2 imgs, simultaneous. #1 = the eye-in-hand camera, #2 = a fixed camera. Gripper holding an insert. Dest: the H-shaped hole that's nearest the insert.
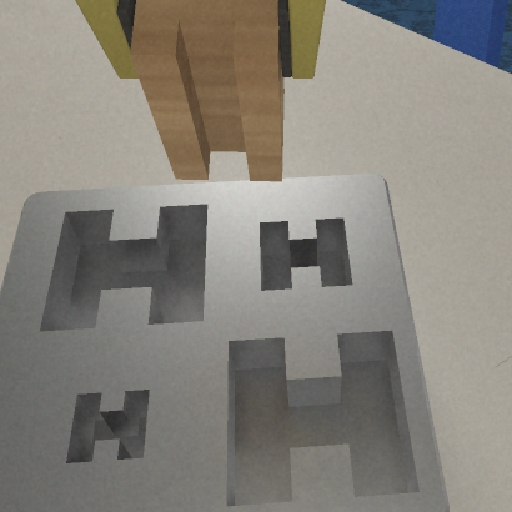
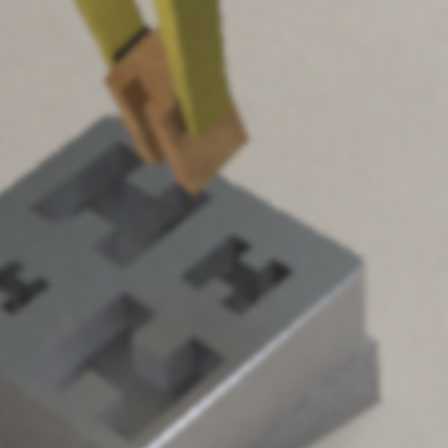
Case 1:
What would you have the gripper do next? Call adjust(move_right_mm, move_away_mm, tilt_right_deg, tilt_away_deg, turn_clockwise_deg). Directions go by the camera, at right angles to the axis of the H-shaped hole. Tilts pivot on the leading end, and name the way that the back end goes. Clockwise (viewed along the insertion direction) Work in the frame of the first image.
adjust(15.7, -1.9, 0, 18, -4)
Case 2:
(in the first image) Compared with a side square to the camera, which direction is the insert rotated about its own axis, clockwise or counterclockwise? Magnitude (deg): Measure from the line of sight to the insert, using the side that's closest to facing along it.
Clockwise, 11°
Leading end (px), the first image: (231, 134)
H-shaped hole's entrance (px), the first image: (304, 252)
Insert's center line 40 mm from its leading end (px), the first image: (209, 5)
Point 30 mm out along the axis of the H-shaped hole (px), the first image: (301, 175)
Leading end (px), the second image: (194, 148)
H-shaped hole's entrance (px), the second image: (236, 274)
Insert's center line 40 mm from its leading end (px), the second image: (161, 73)
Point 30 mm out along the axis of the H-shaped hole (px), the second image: (233, 204)
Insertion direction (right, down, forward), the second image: [0.16, 0.76, 0.63]
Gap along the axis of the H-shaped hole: 42.6 mm
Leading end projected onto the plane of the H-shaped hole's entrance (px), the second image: (201, 248)
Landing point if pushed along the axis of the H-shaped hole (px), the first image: (248, 252)
